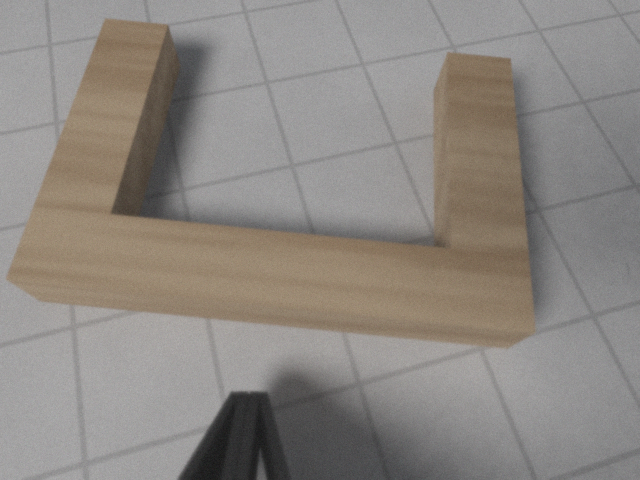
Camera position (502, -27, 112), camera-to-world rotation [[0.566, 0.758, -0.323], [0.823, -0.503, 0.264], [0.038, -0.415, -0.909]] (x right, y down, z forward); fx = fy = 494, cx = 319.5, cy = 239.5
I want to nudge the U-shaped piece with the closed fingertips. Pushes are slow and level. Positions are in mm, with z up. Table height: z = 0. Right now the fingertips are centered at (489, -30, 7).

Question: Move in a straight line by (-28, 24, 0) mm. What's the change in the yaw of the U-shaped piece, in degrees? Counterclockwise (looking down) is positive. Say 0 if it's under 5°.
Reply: 0

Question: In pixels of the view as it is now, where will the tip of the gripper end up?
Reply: (276, 246)

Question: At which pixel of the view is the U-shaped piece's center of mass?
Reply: (287, 205)
